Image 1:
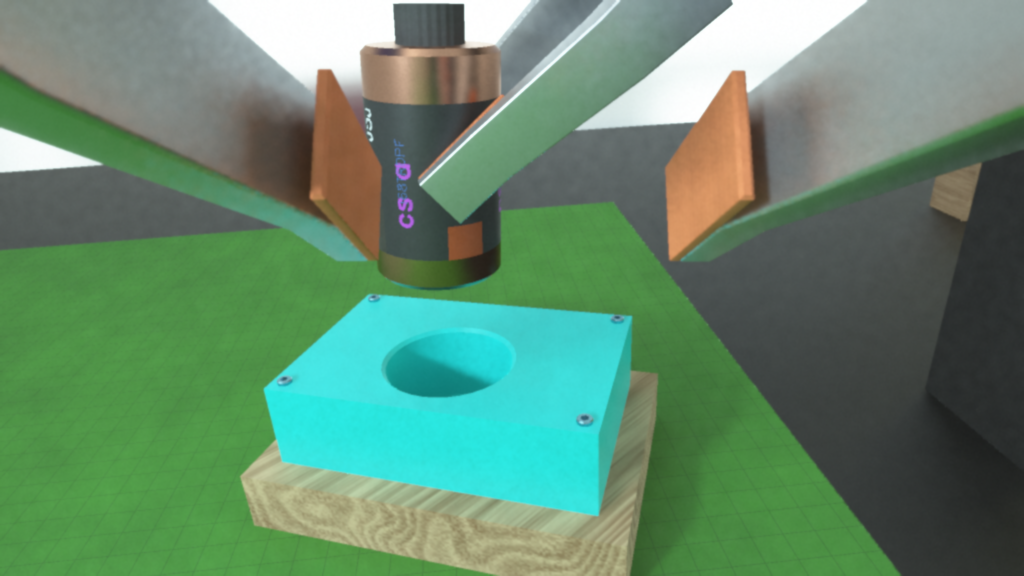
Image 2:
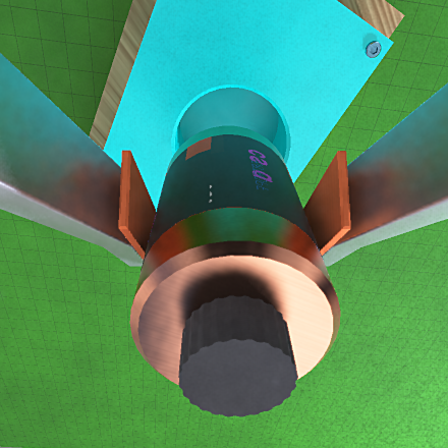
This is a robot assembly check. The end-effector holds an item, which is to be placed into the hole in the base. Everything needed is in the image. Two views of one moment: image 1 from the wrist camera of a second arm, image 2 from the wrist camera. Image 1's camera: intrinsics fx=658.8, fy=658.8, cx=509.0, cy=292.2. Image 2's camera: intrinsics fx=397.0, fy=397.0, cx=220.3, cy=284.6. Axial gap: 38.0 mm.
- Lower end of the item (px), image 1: (439, 267)
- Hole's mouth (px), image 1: (449, 359)
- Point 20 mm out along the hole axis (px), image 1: (444, 313)
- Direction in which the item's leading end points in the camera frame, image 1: [0.00, 0.91, 0.42]
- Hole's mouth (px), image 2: (230, 148)
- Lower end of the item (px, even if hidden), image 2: (226, 187)
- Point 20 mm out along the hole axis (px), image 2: (232, 168)
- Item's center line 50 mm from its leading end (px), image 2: (231, 263)
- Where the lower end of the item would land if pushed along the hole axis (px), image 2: (225, 147)
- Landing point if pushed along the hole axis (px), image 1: (449, 355)

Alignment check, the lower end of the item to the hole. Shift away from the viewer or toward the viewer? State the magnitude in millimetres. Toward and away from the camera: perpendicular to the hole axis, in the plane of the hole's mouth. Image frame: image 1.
Toward, 2.6 mm

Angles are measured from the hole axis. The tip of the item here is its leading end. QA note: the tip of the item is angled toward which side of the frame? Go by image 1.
Left

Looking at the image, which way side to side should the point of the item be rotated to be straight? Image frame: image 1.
Right
